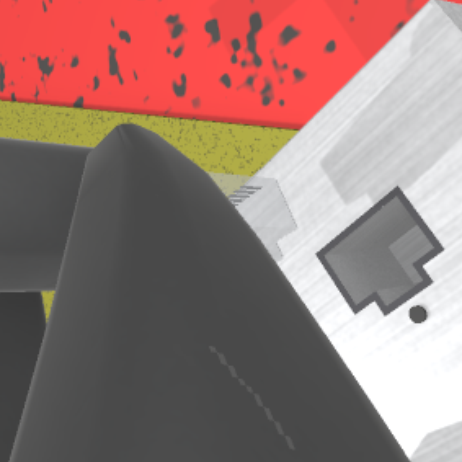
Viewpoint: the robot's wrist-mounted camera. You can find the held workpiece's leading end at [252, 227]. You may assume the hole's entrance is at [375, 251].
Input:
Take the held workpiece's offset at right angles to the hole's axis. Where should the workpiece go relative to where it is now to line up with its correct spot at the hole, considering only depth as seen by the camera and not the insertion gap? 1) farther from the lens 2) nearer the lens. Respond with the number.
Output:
2

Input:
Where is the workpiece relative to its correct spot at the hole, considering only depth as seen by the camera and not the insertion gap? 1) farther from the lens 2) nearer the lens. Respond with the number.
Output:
1

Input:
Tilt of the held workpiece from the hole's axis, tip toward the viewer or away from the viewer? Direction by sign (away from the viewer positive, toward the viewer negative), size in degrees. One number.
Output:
1

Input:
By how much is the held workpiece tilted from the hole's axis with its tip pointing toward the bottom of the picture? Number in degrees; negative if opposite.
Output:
5

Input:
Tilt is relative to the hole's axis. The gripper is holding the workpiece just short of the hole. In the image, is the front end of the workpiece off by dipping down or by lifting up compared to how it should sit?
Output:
down

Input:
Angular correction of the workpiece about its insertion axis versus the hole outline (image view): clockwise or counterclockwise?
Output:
counterclockwise

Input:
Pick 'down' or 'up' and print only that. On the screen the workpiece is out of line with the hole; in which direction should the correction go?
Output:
down
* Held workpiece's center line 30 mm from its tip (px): [56, 219]
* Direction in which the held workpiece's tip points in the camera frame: [0.78, 0.03, 0.62]
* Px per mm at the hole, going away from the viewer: 7.7
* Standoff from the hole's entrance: 10.5 mm
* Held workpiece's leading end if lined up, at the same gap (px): [324, 259]
